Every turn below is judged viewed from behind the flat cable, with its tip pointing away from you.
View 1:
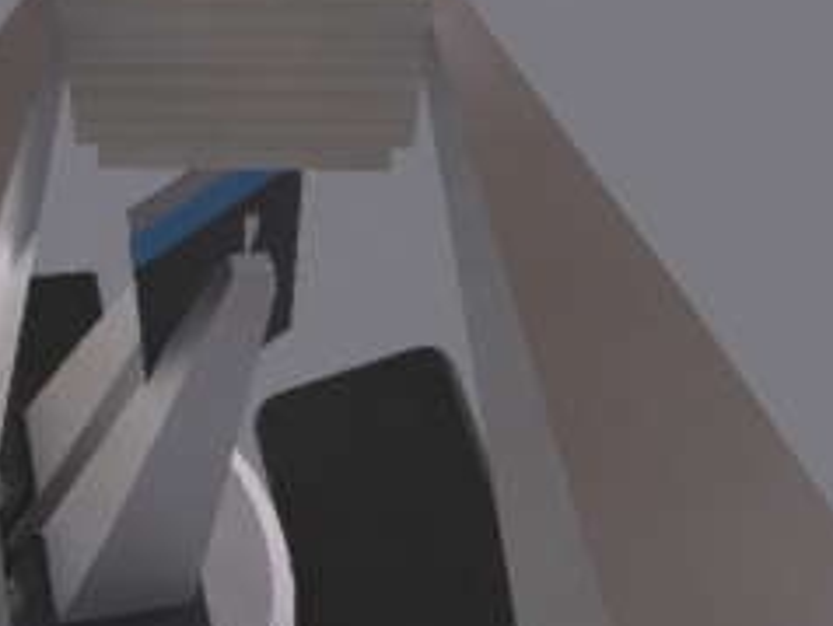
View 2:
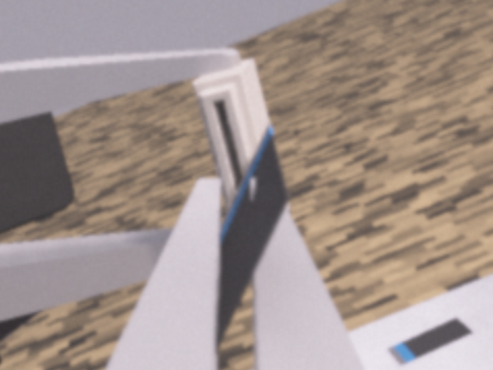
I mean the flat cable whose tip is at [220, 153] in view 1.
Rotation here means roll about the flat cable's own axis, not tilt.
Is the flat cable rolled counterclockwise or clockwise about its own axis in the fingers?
clockwise
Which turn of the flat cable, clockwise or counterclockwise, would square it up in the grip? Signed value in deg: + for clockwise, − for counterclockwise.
-24
